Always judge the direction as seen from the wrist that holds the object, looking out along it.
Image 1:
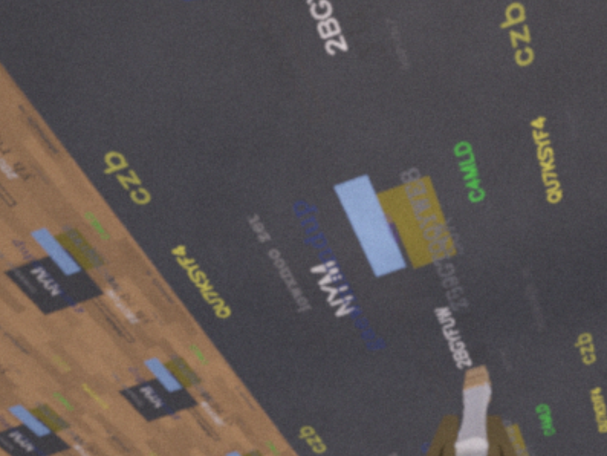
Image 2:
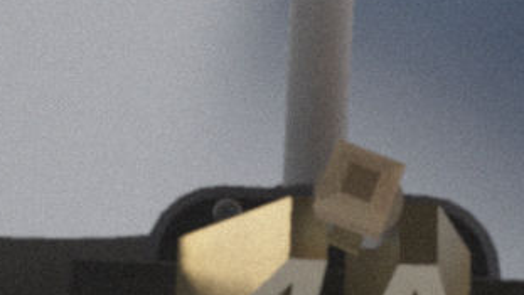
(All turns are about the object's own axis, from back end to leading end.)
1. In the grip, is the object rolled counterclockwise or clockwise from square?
counterclockwise
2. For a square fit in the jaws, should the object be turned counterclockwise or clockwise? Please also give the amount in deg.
19° clockwise
